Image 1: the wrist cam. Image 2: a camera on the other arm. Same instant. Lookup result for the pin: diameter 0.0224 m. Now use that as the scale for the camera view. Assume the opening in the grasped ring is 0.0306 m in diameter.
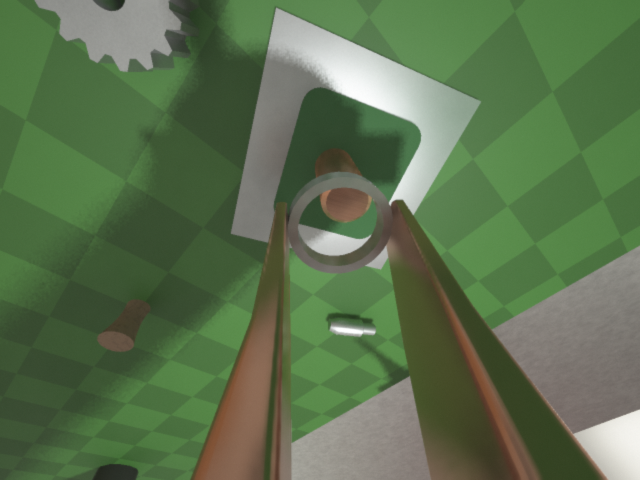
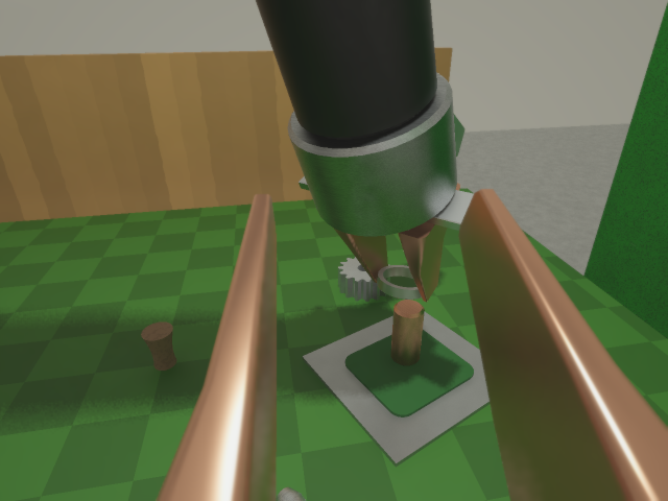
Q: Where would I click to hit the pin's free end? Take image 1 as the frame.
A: (347, 202)
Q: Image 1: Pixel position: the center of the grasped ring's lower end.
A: (337, 221)
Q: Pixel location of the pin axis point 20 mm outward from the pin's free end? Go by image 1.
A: (356, 225)
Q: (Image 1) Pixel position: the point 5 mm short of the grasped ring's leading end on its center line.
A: (339, 226)
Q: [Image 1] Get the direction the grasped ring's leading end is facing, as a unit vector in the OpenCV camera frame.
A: [-0.10, -0.45, 0.89]
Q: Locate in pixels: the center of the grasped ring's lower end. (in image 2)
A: (402, 286)
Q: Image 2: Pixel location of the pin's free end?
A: (409, 306)
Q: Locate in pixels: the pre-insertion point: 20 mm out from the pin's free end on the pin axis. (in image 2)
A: (411, 283)
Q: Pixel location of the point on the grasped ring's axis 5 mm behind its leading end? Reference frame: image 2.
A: (403, 280)
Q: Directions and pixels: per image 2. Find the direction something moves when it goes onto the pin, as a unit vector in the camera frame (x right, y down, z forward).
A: [0.01, 0.88, 0.47]
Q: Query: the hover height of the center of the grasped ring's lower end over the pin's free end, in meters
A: 0.0157
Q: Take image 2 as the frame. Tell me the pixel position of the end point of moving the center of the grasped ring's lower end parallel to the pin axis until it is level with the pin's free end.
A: (401, 304)
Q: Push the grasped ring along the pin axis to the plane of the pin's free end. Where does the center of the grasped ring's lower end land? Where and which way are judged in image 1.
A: (332, 203)
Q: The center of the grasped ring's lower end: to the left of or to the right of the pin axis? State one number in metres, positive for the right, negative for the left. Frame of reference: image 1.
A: -0.0061
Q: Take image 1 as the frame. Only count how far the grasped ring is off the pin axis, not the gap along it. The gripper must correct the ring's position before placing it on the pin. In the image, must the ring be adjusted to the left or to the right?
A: To the right
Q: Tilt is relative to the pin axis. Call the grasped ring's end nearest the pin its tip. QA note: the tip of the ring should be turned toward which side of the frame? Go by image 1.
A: Right
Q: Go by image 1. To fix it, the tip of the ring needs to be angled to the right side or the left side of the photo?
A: It needs to be angled to the right side.
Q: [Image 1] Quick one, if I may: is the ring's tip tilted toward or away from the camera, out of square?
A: Away
